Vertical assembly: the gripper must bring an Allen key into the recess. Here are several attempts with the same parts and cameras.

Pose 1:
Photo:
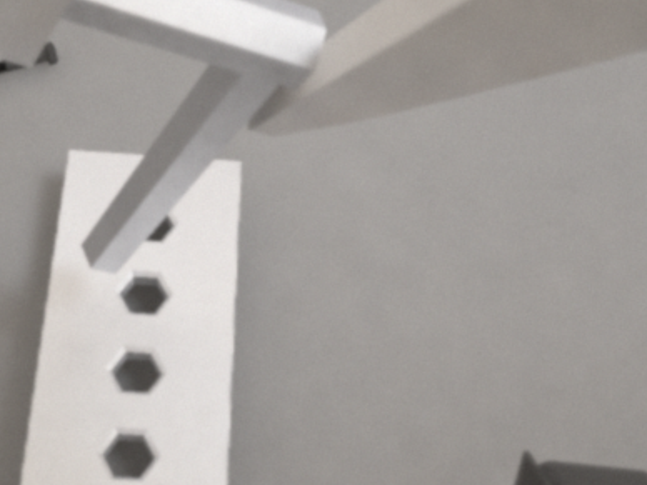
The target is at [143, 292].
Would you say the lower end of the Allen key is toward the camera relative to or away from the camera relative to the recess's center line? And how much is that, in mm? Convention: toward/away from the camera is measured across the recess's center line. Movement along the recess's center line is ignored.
0 mm

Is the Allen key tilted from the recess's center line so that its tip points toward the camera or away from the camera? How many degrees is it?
13° away

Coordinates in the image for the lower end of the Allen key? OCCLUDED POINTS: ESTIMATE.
[105, 252]

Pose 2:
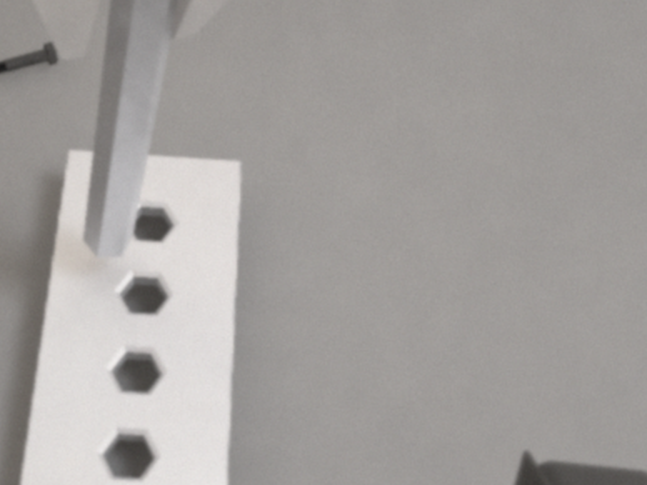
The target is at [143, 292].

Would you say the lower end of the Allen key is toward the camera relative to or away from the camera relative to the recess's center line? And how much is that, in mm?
7 mm away

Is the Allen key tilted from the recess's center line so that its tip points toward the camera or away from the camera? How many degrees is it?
1° away

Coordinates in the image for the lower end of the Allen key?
[107, 240]

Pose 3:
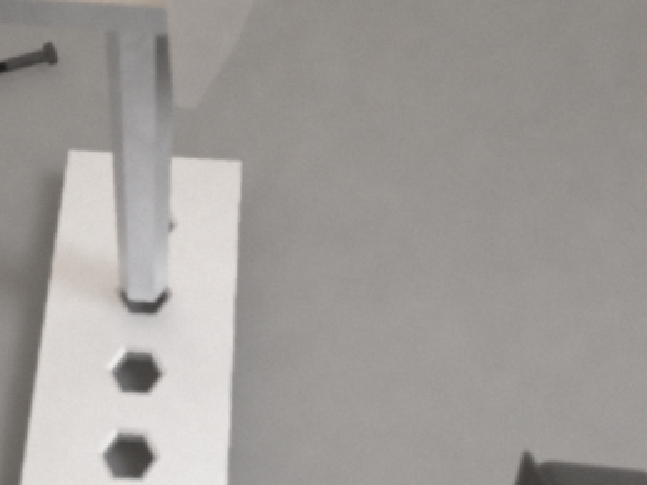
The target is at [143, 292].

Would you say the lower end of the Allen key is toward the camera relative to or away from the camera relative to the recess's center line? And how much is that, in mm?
0 mm

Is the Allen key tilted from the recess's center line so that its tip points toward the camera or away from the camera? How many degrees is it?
0°

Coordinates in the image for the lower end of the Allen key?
[143, 284]

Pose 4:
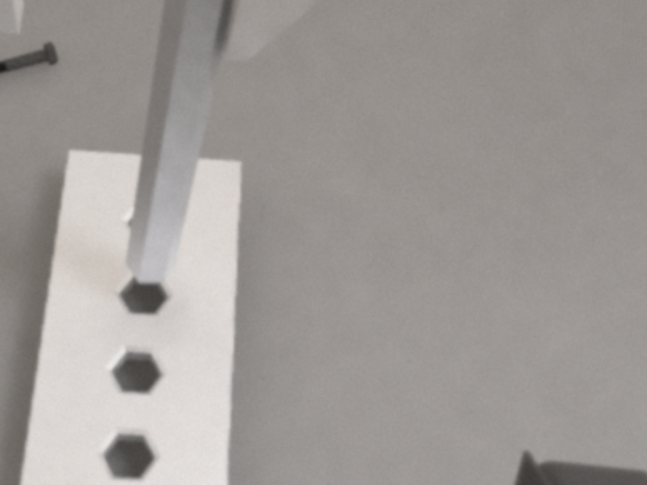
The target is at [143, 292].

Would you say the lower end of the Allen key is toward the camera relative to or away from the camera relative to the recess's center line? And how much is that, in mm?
1 mm away

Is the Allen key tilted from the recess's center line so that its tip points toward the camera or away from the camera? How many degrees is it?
3° toward

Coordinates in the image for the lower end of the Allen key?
[149, 266]

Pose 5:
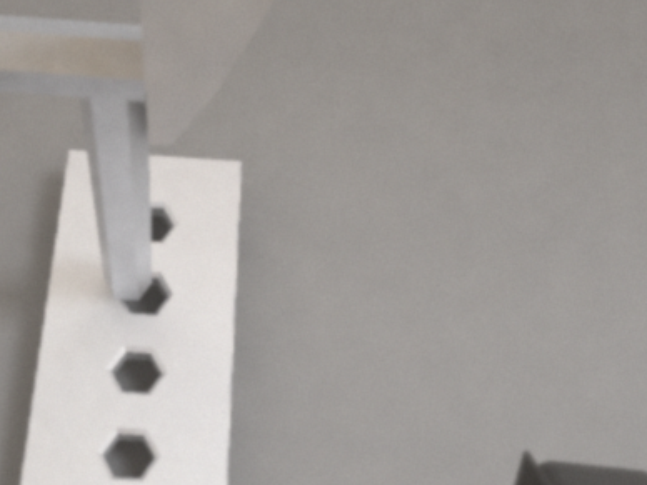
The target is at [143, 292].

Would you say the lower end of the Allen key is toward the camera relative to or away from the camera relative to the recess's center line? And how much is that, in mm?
2 mm away

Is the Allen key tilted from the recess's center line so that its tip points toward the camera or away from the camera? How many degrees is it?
8° away

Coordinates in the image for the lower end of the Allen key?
[128, 281]

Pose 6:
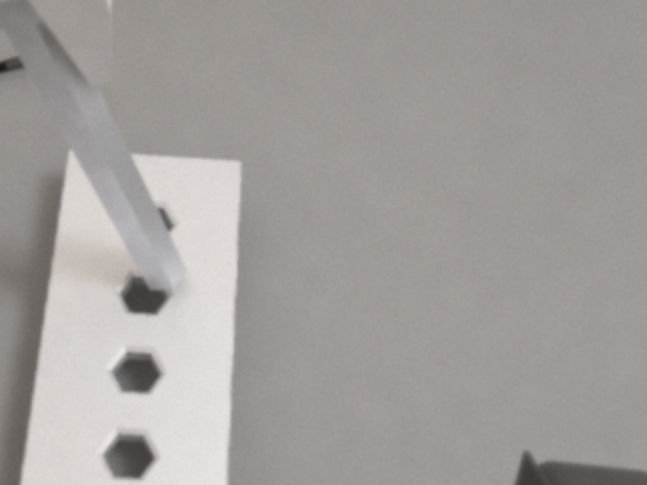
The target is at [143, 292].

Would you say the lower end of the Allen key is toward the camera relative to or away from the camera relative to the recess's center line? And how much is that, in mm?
4 mm away

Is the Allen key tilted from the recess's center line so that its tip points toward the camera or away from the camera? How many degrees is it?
2° toward

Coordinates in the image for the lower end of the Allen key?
[164, 273]

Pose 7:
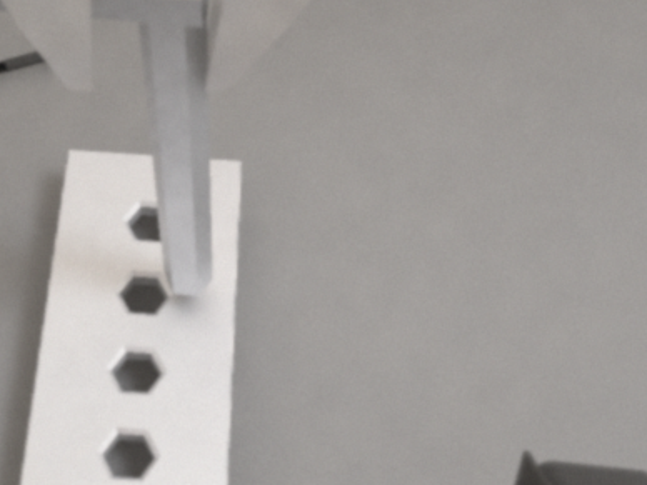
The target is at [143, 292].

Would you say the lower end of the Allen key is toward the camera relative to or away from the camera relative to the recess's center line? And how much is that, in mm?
1 mm away

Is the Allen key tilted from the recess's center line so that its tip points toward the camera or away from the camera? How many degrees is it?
0°

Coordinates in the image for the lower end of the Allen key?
[188, 278]

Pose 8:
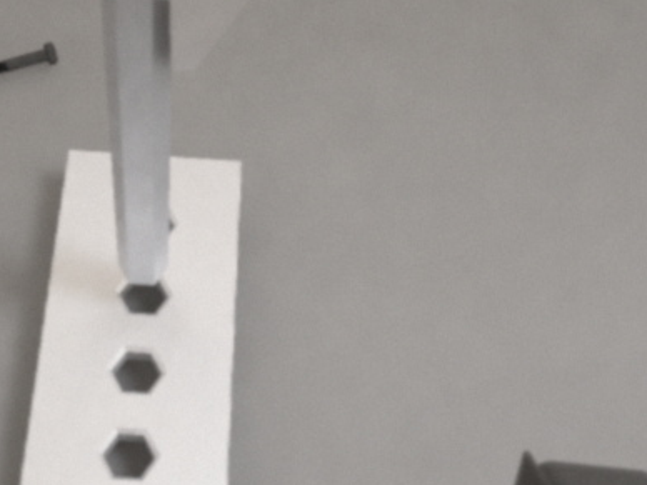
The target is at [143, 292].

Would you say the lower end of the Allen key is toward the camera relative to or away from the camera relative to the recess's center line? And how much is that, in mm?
0 mm

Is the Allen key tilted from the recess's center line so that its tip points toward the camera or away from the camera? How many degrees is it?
0°

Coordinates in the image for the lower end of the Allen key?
[143, 267]
